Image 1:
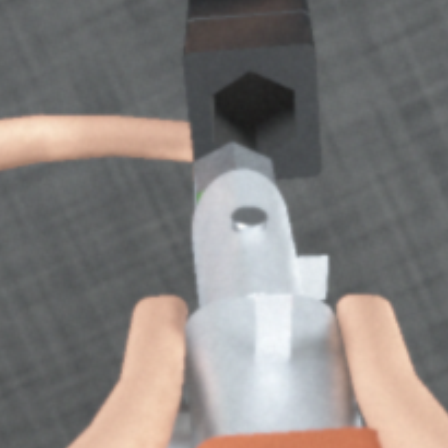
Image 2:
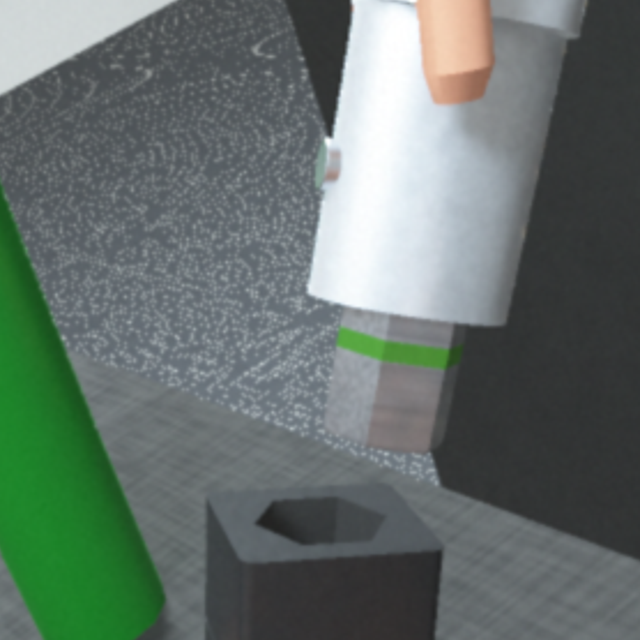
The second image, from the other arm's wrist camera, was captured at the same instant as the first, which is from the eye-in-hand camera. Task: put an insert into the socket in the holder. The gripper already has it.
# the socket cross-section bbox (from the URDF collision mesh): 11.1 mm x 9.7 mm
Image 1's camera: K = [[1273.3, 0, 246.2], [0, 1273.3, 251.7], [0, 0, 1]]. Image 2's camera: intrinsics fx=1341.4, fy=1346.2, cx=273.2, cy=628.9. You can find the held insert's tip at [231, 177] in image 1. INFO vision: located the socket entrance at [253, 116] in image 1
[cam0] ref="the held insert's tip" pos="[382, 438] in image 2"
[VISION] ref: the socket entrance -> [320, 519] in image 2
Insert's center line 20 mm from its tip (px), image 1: [249, 291]
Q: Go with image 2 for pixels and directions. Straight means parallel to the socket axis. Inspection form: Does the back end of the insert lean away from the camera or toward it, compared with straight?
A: The back end leans 7° away from the camera.
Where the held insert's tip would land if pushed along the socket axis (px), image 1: [231, 148]
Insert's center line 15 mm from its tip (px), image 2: [420, 238]
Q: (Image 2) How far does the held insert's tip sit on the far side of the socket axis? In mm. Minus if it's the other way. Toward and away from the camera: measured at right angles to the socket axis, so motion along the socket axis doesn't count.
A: -1.5
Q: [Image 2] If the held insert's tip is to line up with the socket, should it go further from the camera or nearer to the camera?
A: Further
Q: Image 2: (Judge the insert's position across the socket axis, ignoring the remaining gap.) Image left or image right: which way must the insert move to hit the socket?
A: Image left
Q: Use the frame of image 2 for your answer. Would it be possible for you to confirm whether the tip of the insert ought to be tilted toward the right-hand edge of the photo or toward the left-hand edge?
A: It ought to be tilted toward the right-hand edge.
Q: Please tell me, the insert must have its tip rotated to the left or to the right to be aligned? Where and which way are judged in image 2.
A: To the right.
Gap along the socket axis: 7.6 mm
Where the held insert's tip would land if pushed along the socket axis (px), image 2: [375, 530]
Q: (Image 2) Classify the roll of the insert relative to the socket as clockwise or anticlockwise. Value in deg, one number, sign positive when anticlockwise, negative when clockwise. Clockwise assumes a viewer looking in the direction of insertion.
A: -4
